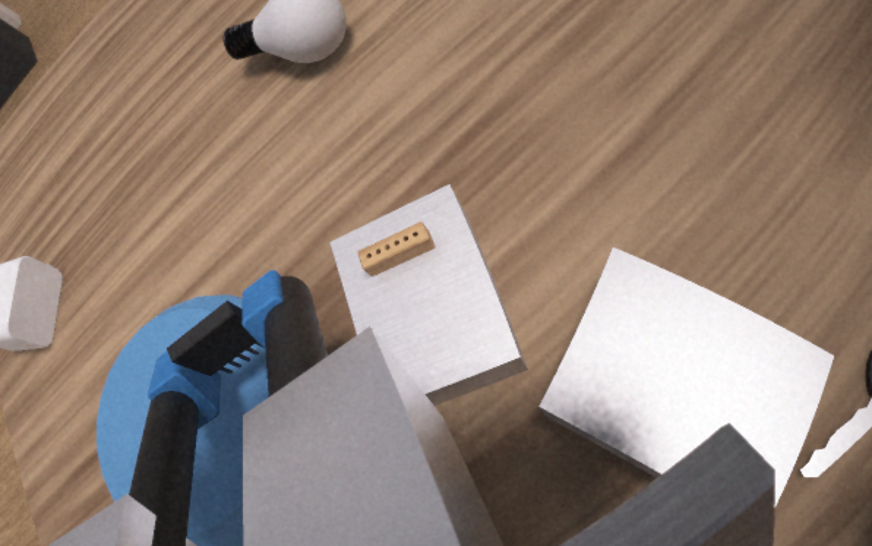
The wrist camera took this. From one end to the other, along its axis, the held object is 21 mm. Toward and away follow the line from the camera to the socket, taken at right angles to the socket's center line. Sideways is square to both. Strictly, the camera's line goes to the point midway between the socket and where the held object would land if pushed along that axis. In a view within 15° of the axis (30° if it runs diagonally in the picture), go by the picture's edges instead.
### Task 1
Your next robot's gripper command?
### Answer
Tilt the held object's top 3 deg toward the bottom of the picture, pivoting on its bottom. Turn it 15 deg clockwise, as seen from its top. Shift the held object 39 mm toward the top of the picture and 5 mm nearer to the camera. Then push it straight in.
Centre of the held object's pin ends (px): (252, 356)
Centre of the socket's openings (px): (391, 244)
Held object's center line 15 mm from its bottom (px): (214, 339)
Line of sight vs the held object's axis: 34 deg
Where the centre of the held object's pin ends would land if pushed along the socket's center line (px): (291, 370)
